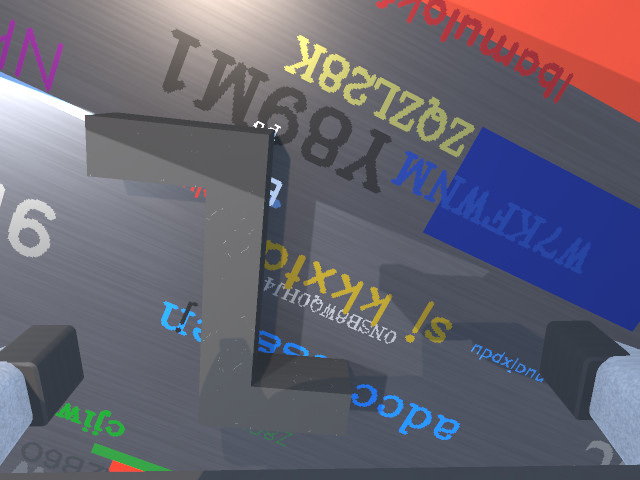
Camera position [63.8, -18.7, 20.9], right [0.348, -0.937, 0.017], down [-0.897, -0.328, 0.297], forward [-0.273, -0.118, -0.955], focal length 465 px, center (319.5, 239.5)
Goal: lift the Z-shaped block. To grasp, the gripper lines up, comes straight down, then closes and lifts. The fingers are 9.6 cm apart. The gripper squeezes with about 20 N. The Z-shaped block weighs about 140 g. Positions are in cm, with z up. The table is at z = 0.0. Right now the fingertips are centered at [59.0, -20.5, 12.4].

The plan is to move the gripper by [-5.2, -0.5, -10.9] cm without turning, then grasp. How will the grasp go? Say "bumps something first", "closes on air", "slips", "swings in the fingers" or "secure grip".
secure grip

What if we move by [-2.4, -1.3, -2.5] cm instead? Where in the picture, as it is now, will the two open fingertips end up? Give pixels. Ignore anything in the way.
[152, 388] and [497, 384]

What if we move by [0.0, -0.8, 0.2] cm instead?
[115, 368] and [579, 364]

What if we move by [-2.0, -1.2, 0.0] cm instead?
[114, 443] and [544, 437]

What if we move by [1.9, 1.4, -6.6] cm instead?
[146, 185] and [438, 184]
